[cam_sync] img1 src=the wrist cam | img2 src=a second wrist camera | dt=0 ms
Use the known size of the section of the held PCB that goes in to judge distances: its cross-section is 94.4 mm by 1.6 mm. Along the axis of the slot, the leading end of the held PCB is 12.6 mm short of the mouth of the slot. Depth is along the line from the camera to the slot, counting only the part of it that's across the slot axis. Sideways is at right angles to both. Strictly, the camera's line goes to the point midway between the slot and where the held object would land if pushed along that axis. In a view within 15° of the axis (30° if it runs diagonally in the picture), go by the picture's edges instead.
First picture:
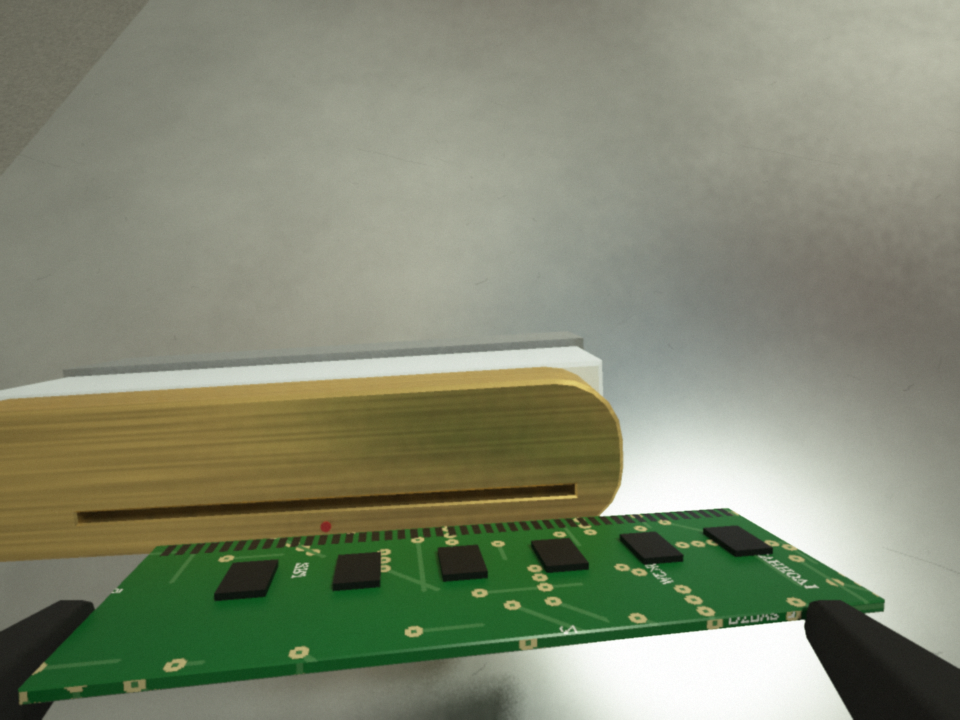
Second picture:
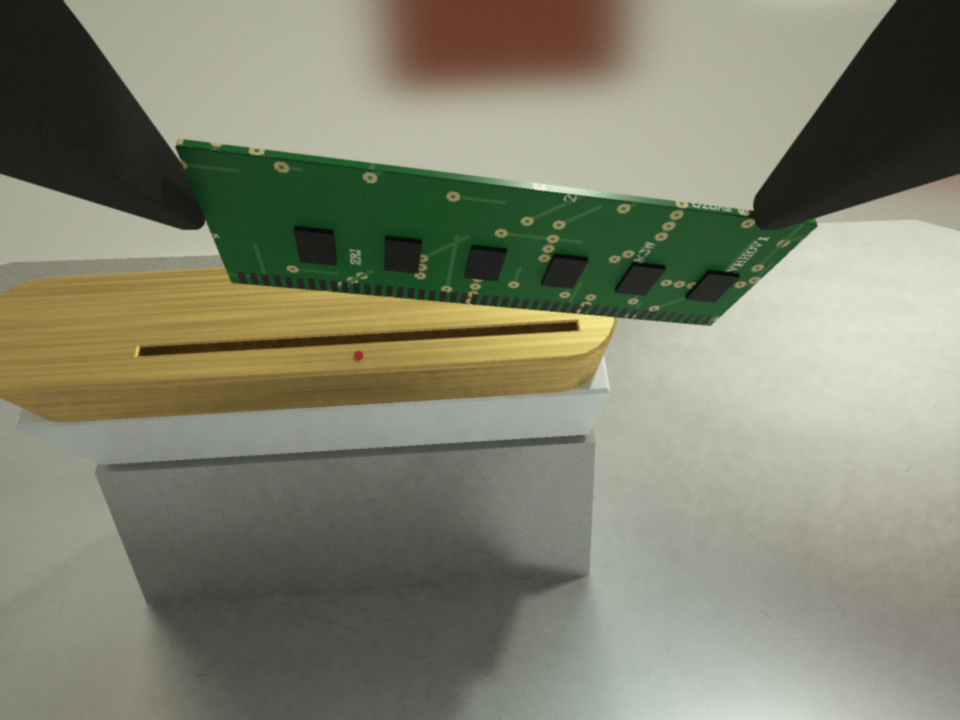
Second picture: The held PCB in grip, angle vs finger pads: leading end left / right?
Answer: left
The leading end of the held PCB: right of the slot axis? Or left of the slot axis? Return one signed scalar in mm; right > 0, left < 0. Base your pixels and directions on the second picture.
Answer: +26.9
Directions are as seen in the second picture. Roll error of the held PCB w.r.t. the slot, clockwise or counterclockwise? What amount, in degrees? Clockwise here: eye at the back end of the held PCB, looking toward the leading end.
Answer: clockwise, 4°
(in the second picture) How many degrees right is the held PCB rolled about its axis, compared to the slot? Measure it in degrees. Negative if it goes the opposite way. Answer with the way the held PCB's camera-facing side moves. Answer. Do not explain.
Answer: -4
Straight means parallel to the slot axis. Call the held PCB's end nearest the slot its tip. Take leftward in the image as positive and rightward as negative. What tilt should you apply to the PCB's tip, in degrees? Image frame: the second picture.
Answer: -10°
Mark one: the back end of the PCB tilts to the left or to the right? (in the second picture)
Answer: right
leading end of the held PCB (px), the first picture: (467, 529)
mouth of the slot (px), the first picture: (324, 504)
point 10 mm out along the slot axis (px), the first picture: (306, 527)
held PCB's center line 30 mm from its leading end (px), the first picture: (505, 636)
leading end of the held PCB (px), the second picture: (486, 303)
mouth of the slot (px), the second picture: (359, 338)
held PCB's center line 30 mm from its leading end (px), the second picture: (522, 193)
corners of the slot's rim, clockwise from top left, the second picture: (147, 345), (568, 321), (570, 330), (145, 355)
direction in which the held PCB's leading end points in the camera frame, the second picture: [-0.17, 0.45, 0.88]
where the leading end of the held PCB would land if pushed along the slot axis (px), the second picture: (486, 333)
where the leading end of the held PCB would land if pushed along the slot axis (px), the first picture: (469, 500)
